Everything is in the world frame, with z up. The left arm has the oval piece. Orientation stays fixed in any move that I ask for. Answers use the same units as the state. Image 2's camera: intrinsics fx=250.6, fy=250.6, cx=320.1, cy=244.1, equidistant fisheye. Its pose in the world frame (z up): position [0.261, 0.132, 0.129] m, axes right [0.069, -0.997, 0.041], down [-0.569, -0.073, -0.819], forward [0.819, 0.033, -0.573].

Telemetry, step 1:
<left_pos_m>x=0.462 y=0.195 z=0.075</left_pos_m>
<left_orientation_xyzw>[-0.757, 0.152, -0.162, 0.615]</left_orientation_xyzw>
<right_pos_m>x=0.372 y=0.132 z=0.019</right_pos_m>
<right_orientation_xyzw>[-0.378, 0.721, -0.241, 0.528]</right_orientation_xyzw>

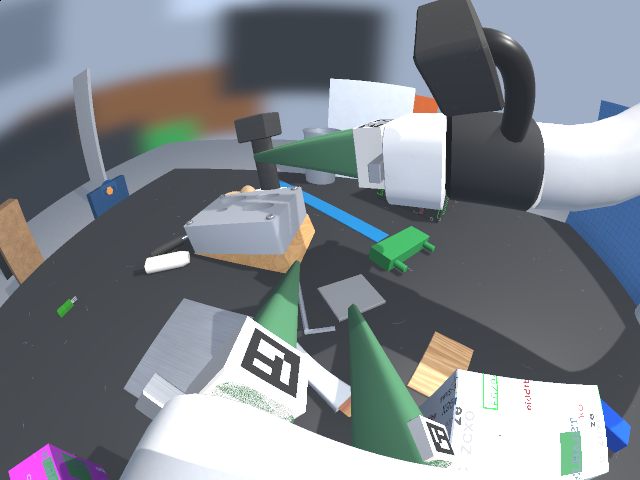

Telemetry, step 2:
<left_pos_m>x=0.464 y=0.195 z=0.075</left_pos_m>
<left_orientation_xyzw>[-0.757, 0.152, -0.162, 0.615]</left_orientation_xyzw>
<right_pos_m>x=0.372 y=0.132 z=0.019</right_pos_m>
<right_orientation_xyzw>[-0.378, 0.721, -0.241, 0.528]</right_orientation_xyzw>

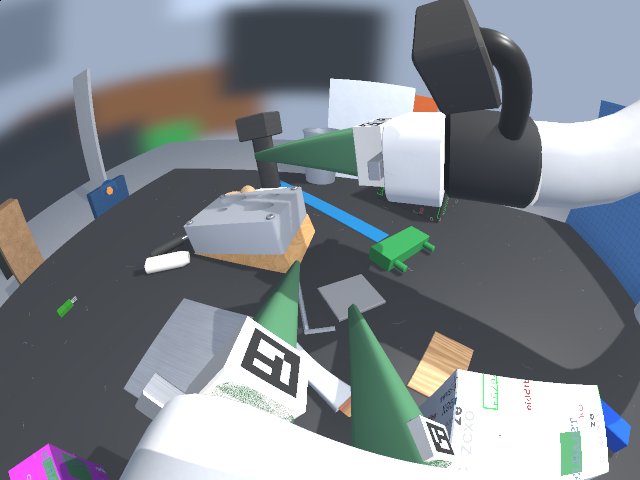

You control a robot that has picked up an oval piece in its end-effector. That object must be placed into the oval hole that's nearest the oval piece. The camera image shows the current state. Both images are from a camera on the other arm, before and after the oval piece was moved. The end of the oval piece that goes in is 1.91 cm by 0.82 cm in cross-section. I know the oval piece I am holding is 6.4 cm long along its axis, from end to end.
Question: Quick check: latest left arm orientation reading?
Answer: [-0.757, 0.152, -0.162, 0.615]
